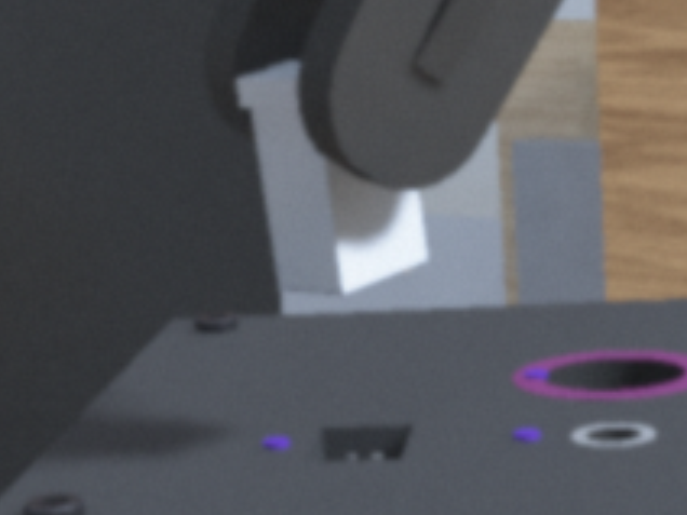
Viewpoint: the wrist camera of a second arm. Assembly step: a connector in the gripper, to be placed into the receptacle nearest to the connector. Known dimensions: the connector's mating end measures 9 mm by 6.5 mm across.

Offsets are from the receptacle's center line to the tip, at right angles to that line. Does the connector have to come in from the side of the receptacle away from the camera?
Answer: No
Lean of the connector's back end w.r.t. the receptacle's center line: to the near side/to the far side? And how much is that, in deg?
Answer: Near side, 3°
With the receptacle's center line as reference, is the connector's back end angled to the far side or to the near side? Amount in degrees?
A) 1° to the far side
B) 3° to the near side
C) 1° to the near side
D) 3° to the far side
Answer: B
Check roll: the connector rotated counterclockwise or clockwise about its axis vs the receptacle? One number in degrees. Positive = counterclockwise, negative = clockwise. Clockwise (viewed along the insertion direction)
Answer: -36
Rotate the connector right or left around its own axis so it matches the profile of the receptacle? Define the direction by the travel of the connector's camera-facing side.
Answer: Right
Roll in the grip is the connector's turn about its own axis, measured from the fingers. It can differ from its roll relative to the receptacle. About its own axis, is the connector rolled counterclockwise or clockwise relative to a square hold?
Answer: Counterclockwise
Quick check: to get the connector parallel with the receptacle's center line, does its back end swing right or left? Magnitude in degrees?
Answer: Right, 4°
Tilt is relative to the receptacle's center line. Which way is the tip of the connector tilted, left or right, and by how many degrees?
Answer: Right, 4 degrees
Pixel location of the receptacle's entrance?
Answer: (360, 443)
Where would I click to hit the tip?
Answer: (354, 277)
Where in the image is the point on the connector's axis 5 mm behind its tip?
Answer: (344, 211)
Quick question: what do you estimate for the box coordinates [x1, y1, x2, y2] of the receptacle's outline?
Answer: [303, 424, 413, 462]
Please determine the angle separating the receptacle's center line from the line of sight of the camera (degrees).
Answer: 75°
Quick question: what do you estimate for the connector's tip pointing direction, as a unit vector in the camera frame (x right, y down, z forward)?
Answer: [0.14, 0.94, 0.30]
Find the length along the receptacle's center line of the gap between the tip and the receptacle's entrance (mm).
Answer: 13.0 mm
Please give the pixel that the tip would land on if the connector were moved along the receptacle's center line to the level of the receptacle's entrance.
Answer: (365, 448)
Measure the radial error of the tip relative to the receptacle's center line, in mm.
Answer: 1.6 mm
